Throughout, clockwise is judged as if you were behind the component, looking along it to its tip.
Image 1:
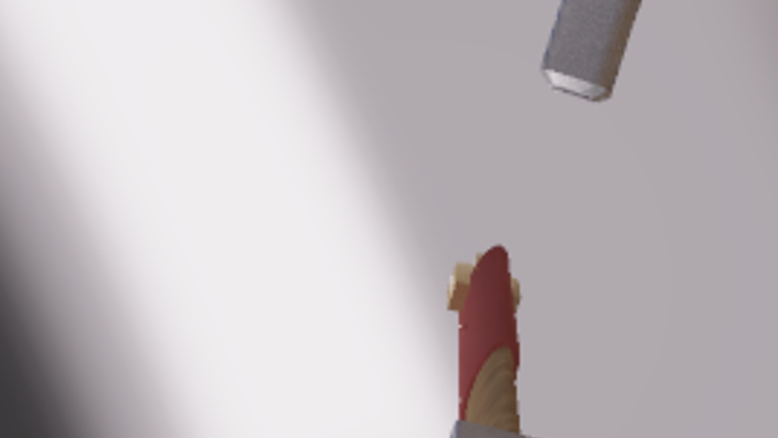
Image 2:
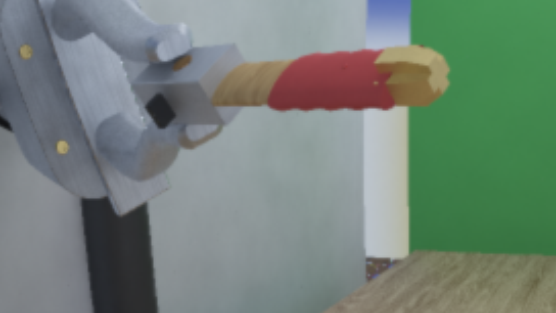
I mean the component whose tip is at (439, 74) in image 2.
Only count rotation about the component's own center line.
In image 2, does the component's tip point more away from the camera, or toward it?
Toward

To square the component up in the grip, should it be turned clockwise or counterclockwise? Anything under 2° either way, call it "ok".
Counterclockwise
